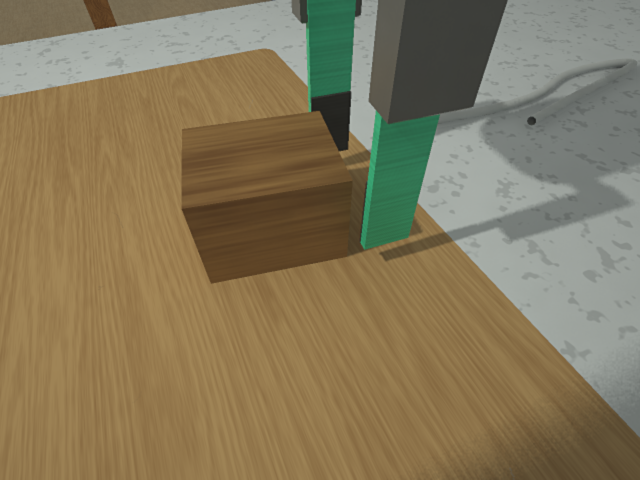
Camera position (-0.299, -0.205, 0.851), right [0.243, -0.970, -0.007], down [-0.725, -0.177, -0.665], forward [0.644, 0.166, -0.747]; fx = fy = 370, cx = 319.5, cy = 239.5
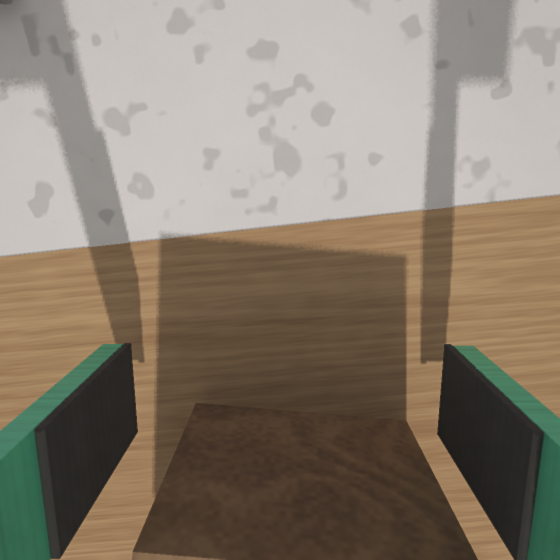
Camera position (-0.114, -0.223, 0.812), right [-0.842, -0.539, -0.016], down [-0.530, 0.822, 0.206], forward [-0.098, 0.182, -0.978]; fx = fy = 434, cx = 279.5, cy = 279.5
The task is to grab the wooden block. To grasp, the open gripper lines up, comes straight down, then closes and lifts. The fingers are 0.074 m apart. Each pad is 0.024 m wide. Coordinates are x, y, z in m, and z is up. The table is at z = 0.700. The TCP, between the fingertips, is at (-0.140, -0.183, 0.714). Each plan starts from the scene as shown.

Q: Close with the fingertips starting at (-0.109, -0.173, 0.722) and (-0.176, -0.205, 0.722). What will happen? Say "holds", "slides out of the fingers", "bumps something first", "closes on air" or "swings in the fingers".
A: closes on air

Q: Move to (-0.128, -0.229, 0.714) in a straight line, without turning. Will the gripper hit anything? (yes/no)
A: no

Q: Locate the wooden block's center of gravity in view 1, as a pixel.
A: (266, 194)

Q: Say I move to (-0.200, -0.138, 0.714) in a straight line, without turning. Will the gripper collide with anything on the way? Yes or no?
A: Yes

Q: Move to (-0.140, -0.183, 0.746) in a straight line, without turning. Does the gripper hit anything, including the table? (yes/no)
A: no

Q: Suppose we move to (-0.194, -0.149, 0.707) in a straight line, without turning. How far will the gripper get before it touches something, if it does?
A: About 0.023 m

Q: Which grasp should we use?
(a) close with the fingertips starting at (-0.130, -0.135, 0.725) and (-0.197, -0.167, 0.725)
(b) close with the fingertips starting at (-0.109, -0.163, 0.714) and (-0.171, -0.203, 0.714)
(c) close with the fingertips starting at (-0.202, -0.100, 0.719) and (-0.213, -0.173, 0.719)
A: (a)

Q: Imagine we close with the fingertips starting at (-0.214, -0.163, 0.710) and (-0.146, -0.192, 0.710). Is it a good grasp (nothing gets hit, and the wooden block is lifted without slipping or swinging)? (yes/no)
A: no

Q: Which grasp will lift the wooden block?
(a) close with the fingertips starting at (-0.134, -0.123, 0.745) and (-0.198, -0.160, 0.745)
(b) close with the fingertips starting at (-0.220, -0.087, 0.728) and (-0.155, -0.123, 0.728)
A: (a)

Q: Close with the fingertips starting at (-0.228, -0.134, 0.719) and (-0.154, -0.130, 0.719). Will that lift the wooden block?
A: No.
